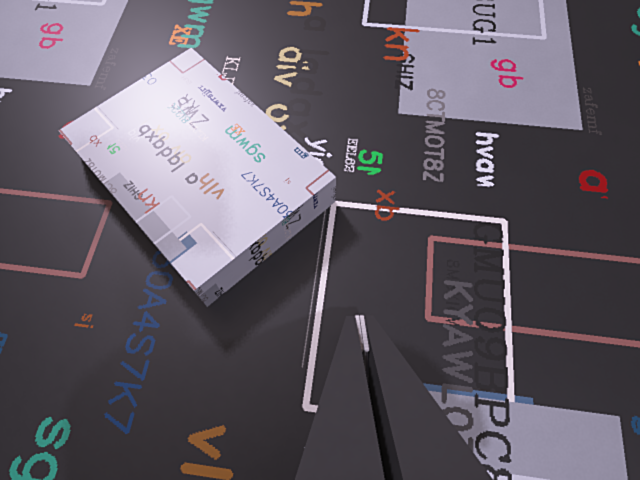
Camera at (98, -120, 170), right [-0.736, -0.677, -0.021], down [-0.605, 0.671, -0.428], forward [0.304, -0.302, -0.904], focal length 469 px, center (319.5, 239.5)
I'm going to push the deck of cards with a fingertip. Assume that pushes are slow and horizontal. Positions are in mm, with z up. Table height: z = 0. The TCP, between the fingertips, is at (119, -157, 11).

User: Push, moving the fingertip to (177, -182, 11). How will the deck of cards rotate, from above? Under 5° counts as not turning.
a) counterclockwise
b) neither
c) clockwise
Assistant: a

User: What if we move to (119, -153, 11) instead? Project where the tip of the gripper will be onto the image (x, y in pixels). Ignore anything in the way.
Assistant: (351, 338)

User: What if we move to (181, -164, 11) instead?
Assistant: (249, 210)

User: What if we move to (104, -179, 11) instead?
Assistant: (433, 311)
